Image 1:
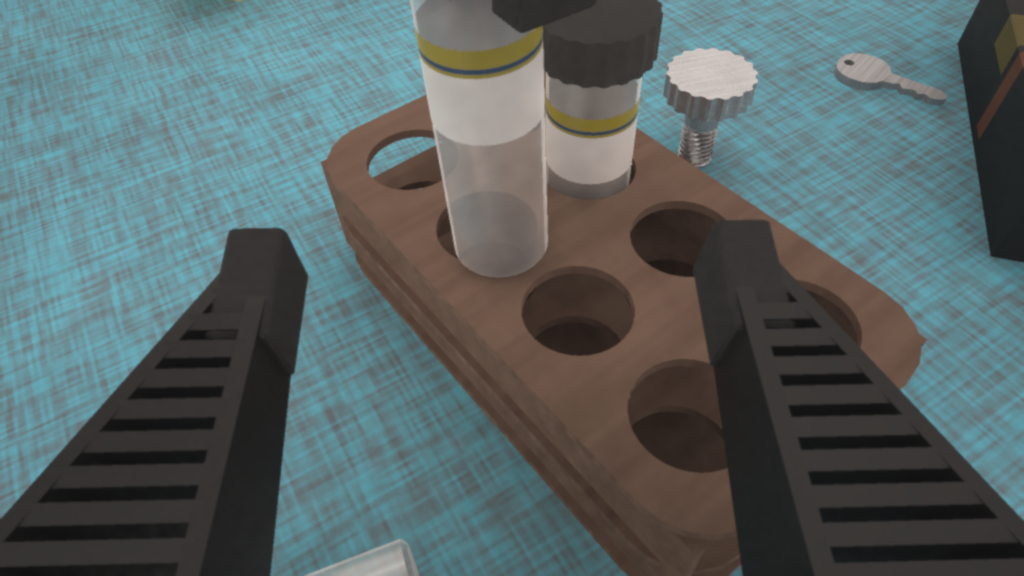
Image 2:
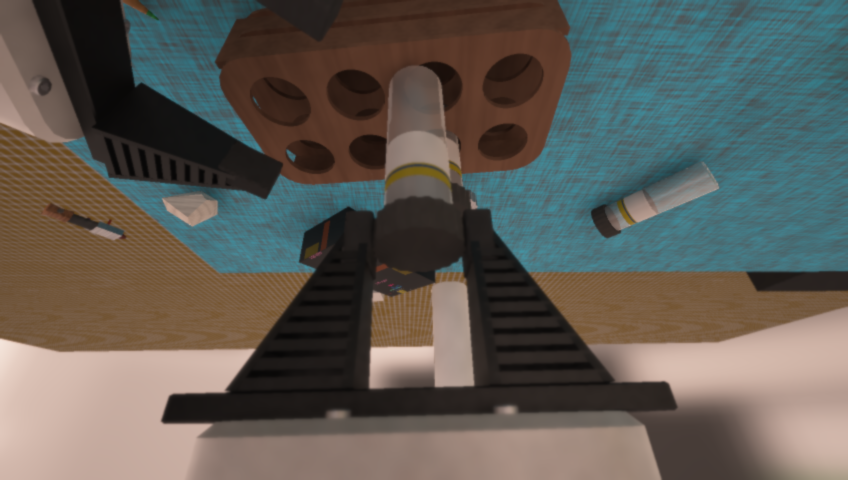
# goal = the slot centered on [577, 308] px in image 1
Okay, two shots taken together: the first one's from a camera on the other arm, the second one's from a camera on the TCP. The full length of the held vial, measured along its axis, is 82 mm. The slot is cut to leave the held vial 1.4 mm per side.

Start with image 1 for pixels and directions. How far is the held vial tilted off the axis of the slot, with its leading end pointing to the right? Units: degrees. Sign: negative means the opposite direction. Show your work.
Leading end at [501, 244]
50 mm back along its center line: [483, 66]
If it were straight, that would be at [488, 65]
The difference has a component of 4.9 px to the left
At about 5.24 px/mm, that's 4.9 / 5.24 = 0.9 mm
Its back end leans asin(0.9 / 50) = 1° that way, so its leading end points to the right
Answer: 1
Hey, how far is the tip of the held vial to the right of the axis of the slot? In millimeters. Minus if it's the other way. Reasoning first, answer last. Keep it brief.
Leading end at [501, 244], slot at [577, 308]
Gap along the axis ≈ 0.4 mm
Pushed straight in, it lands at [501, 245]
Its miss has a component of 75.1 px to the left
Scale that way ≈ 4.21 px/mm
Offset = 75.1 / 4.21 = 17.8 mm
Answer: -17.8
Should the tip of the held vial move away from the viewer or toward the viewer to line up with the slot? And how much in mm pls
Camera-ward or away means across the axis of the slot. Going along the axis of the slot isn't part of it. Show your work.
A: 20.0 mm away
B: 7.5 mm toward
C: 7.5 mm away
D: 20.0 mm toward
Image 1: leading end at [501, 244], slot at [577, 308]
Image 2: leading end at [415, 89], slot at [356, 96]
Let g be the gap along the axis, d the offset away from image 1's camera, and s the offset to the right in image 1
s ≈ -17.8 mm
In image 1 it looks 14.7 mm out along the axis: 0.61 g + 0.79 d + 0.07 s = 14.7
In image 2 it looks 24.5 mm across the axis (right is positive): 0.95 d - 0.31 s = 24.5
Solving: g = 0.3 mm, d = 20.0 mm
Answer: D
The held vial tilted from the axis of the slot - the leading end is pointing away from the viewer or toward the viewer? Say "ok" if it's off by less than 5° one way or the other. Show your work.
If it were straight, the held vial would be seen about 43° from end-on
It's seen about 43° from end-on
Its back end leans 43 - 43 = 0°
Answer: ok
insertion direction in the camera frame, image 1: [0.04, 0.63, 0.77]
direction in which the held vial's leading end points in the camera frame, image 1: [0.06, 0.63, 0.78]
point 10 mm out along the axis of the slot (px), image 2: [354, 111]
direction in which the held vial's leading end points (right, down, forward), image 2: [-0.03, -0.86, 0.52]
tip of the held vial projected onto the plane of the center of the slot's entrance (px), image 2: [415, 89]
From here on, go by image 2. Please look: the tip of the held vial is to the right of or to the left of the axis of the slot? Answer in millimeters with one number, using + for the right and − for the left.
25.7
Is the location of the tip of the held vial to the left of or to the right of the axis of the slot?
right
